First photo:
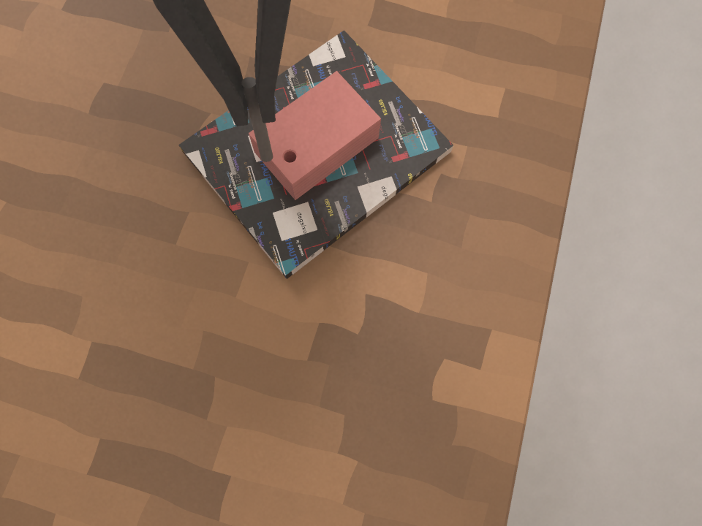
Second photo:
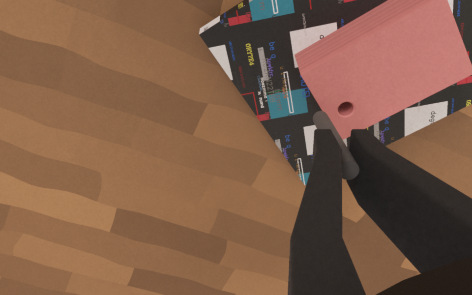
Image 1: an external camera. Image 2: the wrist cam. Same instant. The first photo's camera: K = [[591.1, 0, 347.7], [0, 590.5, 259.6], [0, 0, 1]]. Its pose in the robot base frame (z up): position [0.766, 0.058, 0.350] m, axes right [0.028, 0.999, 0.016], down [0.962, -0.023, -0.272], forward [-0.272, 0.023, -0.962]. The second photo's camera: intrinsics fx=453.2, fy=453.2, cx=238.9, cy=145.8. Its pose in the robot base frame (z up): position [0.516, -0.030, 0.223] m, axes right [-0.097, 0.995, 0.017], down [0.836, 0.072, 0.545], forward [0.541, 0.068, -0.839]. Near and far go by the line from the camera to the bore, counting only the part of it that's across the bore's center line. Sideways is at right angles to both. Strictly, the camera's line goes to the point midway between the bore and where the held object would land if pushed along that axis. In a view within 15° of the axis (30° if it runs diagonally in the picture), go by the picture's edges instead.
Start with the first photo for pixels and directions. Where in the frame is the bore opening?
(289,156)
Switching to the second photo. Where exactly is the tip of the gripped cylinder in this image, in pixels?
(320,118)
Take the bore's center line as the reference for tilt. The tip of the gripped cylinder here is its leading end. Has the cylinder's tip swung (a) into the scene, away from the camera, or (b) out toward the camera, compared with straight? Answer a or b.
a
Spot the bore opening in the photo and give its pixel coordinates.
(346,109)
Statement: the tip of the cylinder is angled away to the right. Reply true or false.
false
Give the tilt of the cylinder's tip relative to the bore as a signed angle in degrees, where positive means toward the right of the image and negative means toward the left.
-4°
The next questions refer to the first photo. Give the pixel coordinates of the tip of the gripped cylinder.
(266,156)
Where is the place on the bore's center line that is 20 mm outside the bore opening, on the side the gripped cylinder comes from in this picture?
(287,140)
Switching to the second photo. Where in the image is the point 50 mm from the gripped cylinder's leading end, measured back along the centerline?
(343,160)
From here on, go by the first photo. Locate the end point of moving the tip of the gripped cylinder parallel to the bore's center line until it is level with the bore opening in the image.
(268,161)
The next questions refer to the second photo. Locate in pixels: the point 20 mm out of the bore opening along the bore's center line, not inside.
(355,131)
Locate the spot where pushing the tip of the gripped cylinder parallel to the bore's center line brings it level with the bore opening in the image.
(318,112)
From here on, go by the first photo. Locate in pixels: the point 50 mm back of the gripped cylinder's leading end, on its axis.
(252,95)
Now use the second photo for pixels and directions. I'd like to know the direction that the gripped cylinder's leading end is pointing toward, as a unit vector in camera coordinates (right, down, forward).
[0.00, -0.36, 0.93]
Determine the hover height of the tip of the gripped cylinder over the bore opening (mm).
6 mm
